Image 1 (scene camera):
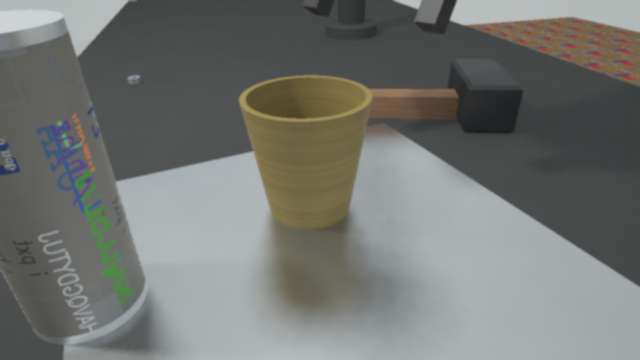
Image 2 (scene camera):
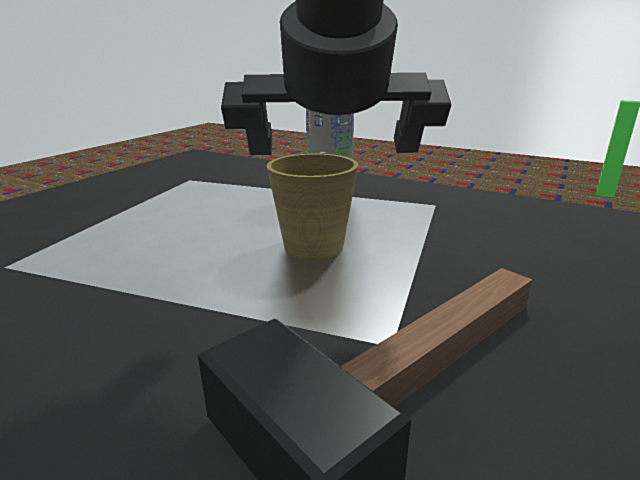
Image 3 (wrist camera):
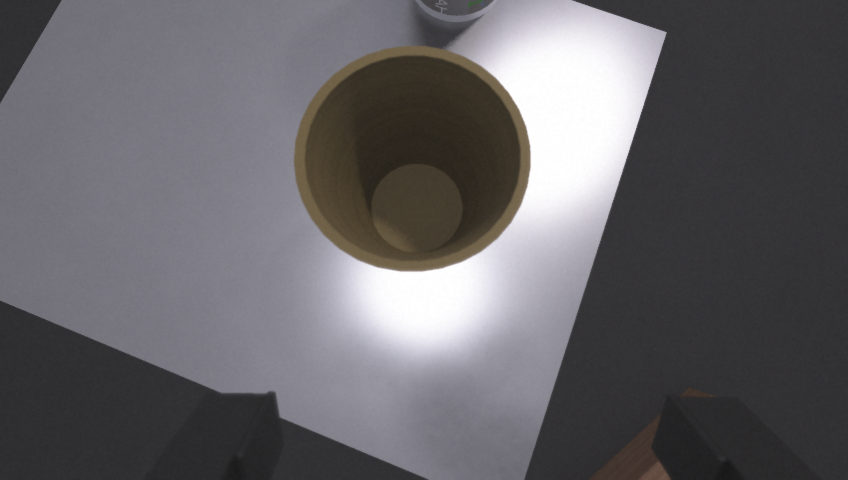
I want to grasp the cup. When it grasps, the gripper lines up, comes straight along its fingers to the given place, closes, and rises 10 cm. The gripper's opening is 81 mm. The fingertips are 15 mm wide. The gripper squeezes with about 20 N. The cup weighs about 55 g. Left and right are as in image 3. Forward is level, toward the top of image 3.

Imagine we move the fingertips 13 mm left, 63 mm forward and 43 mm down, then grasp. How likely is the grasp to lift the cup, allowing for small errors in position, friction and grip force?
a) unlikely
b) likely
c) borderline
b

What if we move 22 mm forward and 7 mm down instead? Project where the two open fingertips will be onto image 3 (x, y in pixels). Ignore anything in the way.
(296, 312) and (632, 315)
